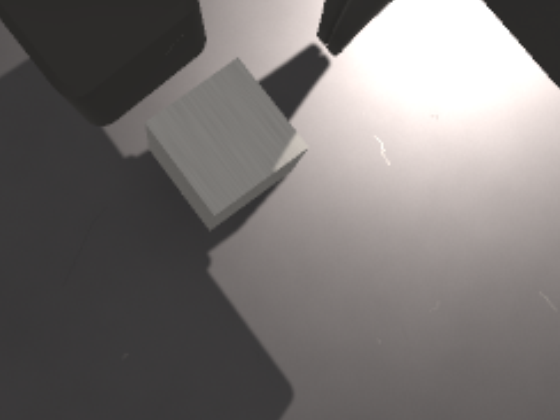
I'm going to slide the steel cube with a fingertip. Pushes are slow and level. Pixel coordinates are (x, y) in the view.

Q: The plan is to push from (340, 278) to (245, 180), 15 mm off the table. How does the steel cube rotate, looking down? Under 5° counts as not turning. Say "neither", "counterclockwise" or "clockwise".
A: neither
